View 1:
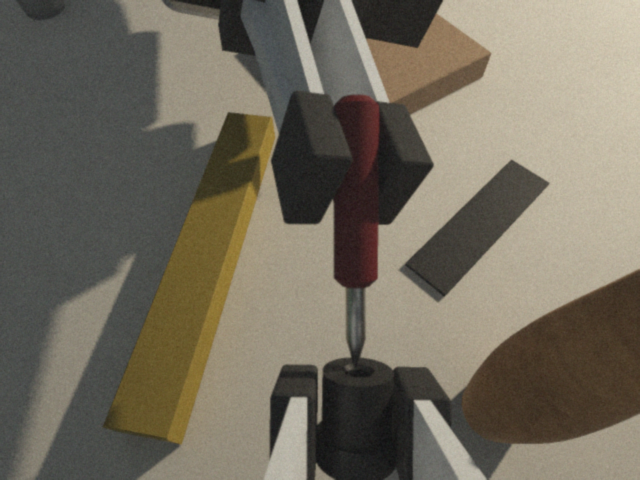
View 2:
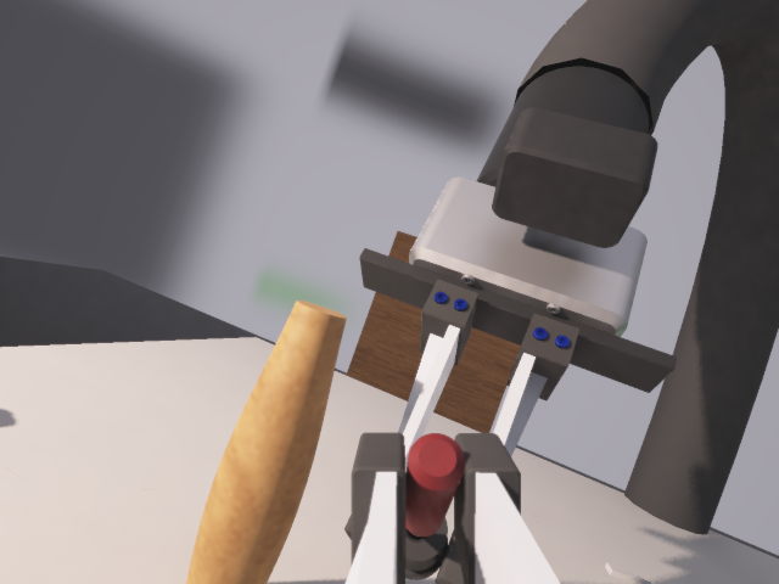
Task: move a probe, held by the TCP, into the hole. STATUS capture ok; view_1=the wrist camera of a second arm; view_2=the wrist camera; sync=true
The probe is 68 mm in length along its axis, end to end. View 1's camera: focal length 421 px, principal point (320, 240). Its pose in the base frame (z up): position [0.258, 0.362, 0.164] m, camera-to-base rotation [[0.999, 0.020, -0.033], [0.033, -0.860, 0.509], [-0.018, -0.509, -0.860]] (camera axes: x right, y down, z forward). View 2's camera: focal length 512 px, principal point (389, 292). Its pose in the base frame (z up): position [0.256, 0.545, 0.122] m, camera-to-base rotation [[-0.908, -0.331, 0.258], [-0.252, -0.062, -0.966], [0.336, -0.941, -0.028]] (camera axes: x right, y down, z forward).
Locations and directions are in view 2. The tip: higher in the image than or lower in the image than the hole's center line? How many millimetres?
1 mm lower
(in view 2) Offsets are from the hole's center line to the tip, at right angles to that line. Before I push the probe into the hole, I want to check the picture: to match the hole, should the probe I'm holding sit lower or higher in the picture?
higher
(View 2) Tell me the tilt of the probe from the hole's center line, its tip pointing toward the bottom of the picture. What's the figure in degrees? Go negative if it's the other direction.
-1
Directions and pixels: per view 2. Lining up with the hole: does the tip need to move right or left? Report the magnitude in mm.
0 mm
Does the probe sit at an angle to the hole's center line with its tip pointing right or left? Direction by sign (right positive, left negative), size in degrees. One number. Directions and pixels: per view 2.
-1
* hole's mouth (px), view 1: (357, 370)
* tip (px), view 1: (355, 367)
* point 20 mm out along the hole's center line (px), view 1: (359, 294)
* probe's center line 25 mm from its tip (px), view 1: (355, 272)
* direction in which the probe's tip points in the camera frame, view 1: [0.01, 1.00, 0.09]
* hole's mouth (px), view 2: (417, 527)
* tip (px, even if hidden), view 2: (417, 532)
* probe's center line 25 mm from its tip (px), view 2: (422, 512)
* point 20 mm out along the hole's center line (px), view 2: (420, 509)
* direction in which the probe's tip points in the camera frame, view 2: [-0.01, 0.59, 0.81]
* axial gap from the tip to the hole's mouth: 0 mm
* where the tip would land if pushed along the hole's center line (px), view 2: (417, 532)
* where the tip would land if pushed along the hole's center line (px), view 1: (355, 368)
